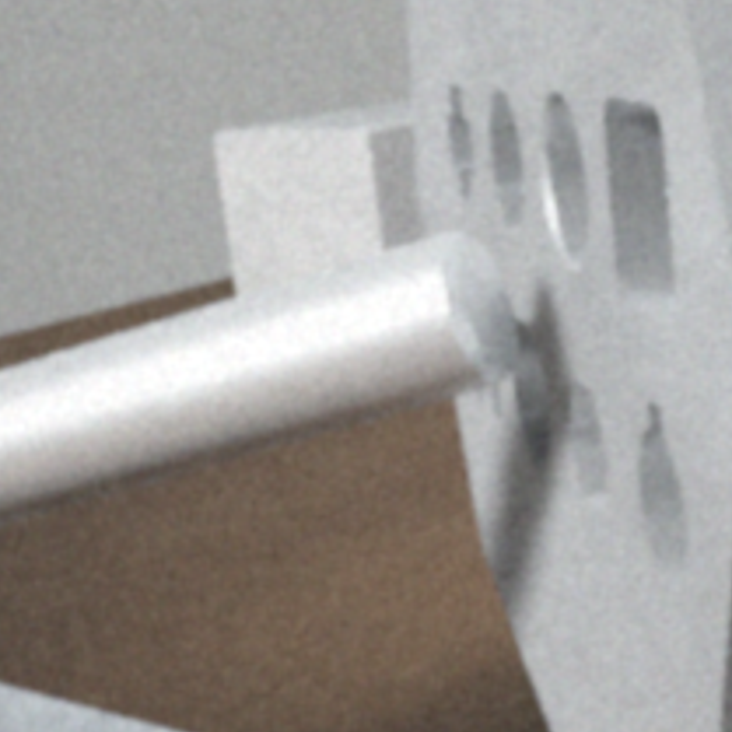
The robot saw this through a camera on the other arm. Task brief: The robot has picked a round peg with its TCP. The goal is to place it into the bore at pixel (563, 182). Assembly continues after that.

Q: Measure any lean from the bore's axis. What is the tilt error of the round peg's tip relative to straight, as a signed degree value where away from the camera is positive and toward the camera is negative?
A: -32°
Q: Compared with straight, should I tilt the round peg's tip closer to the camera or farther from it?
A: Farther from the camera.
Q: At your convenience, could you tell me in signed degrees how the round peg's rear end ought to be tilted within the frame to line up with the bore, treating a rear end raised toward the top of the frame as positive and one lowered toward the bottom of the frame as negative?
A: +10°
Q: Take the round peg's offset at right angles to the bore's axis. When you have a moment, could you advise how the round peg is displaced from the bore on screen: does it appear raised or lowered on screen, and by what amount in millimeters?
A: Lowered, 9.2 mm
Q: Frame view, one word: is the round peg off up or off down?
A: down
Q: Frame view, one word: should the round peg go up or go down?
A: up
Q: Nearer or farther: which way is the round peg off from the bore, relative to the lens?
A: Farther
